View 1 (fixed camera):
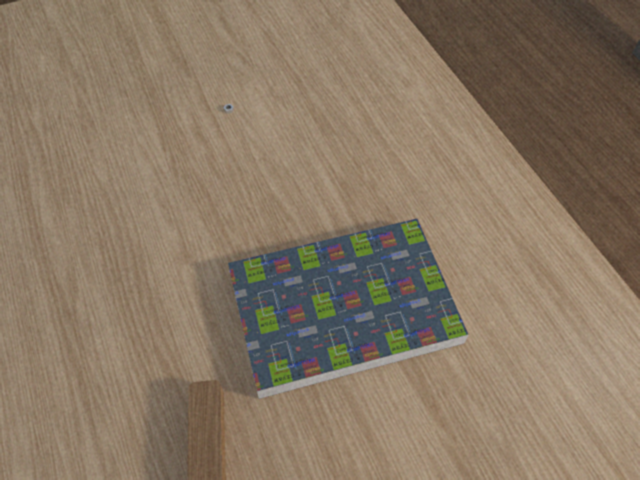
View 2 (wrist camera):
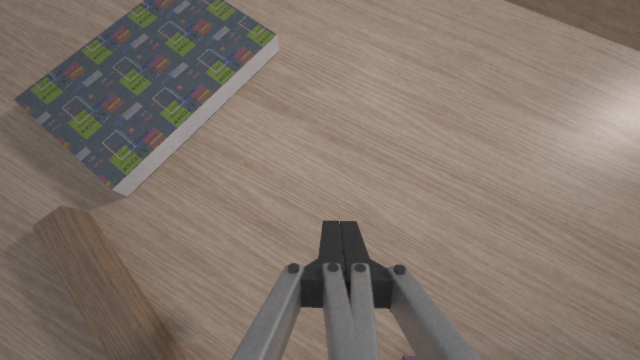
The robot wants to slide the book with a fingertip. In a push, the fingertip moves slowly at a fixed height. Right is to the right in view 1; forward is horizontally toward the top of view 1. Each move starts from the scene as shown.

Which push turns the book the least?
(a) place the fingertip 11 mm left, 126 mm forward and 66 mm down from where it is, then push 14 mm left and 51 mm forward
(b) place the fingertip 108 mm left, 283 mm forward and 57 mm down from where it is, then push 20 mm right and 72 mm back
(a)
